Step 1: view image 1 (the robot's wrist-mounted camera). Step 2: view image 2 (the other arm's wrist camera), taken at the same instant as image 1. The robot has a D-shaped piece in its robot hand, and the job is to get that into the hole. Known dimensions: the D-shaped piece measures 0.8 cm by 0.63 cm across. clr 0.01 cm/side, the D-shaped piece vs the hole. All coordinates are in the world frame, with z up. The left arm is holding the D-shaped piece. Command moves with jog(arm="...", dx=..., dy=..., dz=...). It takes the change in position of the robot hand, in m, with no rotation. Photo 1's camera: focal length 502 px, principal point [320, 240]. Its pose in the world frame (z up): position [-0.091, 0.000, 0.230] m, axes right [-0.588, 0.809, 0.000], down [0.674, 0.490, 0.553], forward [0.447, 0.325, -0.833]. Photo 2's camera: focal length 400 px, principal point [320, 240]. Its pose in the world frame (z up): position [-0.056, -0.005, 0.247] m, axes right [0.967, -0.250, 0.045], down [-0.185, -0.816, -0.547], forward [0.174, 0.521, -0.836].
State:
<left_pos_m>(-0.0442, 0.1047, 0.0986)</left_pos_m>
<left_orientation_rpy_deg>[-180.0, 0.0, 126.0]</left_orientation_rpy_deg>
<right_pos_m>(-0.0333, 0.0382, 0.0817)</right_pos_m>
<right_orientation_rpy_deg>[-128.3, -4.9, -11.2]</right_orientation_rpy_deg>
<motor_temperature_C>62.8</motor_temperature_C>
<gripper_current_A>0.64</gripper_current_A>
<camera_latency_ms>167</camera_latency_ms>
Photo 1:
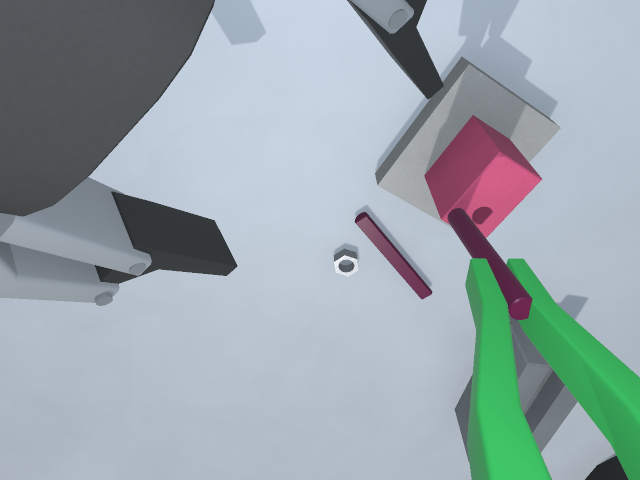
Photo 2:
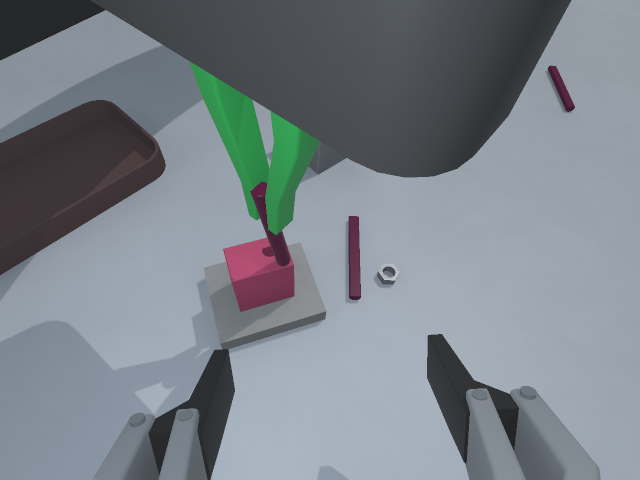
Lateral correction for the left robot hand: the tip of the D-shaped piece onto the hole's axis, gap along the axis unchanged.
jog(arm="left", dx=-0.0063, dy=0.0086, dz=0.0000)

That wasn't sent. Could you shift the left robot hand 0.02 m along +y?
jog(arm="left", dx=0.0000, dy=0.0200, dz=0.0000)

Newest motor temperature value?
62.8 C
